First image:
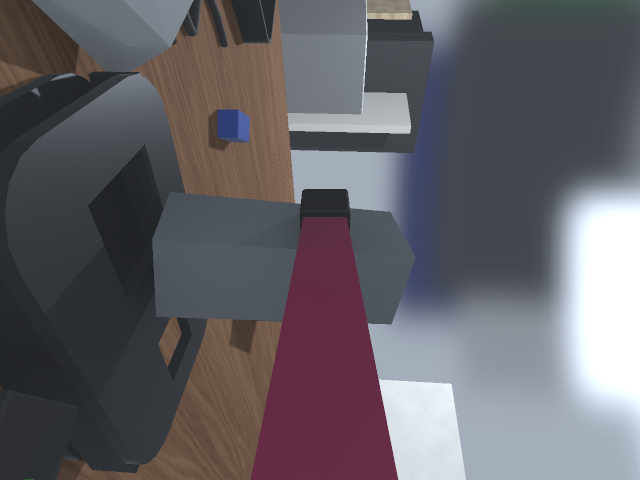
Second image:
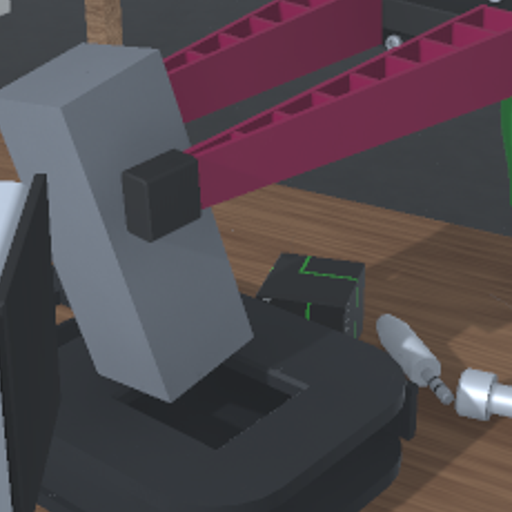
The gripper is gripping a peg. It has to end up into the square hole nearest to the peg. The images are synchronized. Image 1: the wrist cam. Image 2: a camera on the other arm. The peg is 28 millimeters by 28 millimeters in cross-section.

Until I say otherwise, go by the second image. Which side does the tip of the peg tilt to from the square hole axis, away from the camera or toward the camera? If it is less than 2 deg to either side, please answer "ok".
ok
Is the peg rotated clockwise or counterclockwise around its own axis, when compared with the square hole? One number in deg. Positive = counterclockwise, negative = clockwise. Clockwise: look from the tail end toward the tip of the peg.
-5
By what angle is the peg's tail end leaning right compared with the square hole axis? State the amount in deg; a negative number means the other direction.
-15
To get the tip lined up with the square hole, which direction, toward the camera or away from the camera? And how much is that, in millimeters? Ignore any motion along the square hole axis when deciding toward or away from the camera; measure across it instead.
toward, 7.9 mm
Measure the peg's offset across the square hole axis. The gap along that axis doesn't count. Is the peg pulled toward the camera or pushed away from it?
pushed
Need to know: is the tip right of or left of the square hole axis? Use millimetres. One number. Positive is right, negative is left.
-8.1
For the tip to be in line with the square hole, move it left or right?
right
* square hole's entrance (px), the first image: (137, 221)
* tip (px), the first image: (163, 252)
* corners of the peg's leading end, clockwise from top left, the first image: (169, 191), (171, 261), (156, 316), (152, 239)
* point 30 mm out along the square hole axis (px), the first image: (236, 225)
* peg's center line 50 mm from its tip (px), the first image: (320, 262)
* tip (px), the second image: (175, 355)
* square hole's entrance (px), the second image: (209, 390)
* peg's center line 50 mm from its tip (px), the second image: (109, 175)
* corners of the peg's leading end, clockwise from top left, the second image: (97, 373), (178, 313), (253, 337), (170, 403)
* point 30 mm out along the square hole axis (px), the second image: (206, 280)
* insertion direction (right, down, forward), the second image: [0.03, 0.89, 0.45]
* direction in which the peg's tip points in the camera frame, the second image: [0.29, 0.85, 0.44]
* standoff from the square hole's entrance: 5.3 mm
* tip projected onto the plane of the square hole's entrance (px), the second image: (175, 374)
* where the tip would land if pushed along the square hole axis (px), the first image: (146, 251)
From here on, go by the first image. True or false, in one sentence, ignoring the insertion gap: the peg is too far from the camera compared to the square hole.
True, it is too far from the camera.
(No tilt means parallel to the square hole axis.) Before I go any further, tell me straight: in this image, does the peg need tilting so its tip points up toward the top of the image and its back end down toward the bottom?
No
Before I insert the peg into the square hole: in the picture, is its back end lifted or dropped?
Dropped
